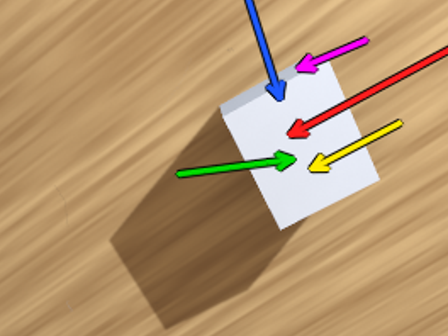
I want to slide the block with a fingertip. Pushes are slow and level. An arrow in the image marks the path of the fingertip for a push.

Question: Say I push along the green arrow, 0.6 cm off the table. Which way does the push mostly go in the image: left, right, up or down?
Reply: right

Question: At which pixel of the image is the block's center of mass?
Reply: (295, 140)

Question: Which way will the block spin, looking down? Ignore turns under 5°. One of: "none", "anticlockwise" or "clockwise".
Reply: anticlockwise
